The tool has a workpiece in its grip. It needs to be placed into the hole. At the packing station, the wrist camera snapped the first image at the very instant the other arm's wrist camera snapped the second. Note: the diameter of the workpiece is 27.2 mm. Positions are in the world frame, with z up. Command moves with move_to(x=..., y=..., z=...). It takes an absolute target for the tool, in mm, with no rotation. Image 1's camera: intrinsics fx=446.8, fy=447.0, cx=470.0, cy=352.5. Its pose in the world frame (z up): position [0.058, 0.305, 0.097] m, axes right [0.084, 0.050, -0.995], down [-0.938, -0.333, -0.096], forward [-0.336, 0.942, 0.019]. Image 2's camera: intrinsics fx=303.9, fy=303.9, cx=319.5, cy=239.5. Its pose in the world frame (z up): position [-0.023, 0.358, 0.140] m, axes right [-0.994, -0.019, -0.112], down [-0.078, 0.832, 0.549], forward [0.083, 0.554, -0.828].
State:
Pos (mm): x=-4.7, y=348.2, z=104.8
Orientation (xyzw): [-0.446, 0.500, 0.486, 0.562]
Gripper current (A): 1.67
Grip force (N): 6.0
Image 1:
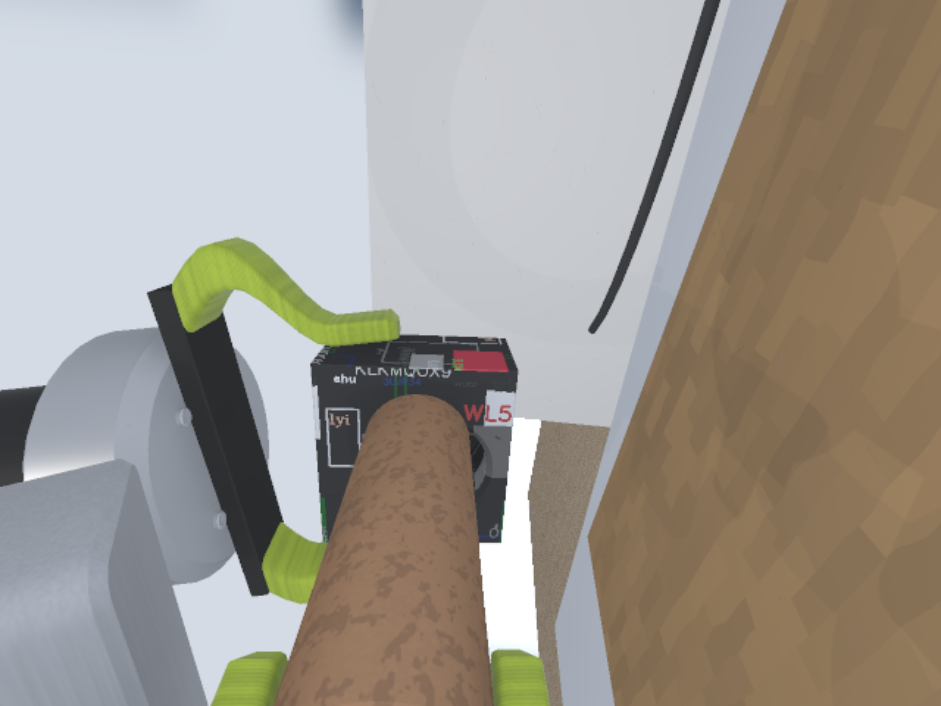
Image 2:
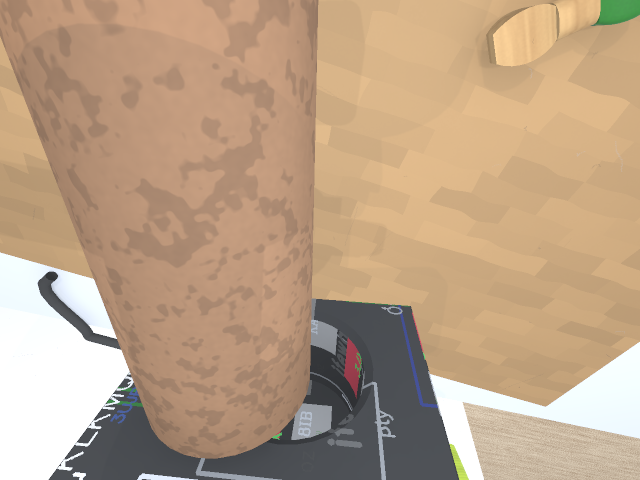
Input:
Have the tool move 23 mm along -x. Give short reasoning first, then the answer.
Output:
Now at x=-4.7, y=348.2, z=104.8
Move by x=-23.0, y=0.0, z=0.0
x: -4.7 - 23.0 = -27.7
y: 348.2 + 0.0 = 348.2
z: 104.8 + 0.0 = 104.8
Final answer: move_to(x=-27.7, y=348.2, z=104.8)

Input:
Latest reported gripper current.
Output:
1.67 A
